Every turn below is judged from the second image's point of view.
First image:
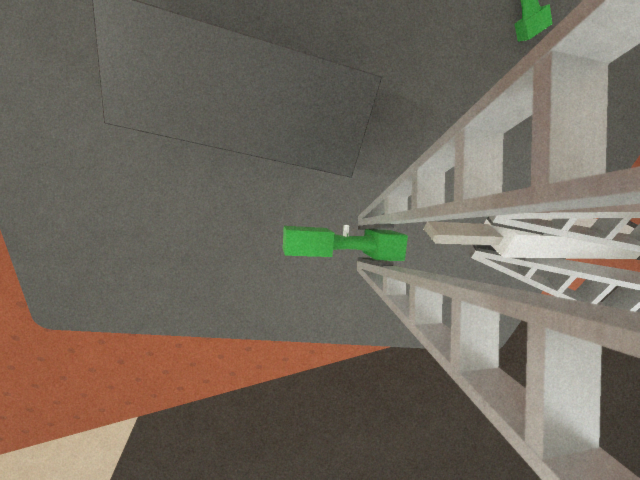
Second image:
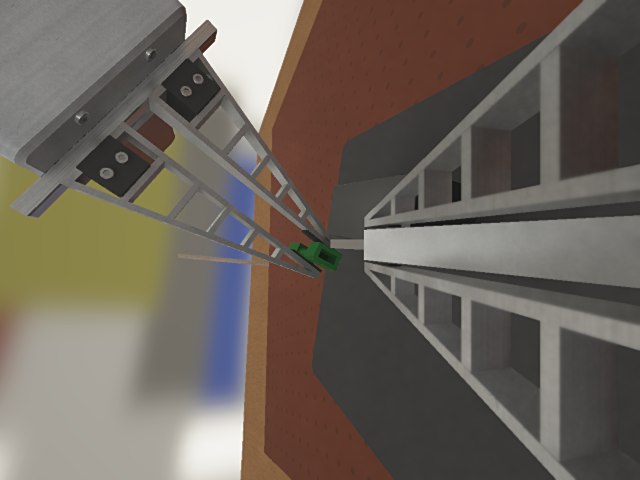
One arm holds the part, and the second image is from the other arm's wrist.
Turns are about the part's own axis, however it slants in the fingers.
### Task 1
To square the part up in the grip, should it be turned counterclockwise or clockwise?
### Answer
Clockwise

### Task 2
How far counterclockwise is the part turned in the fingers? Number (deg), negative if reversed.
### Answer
9
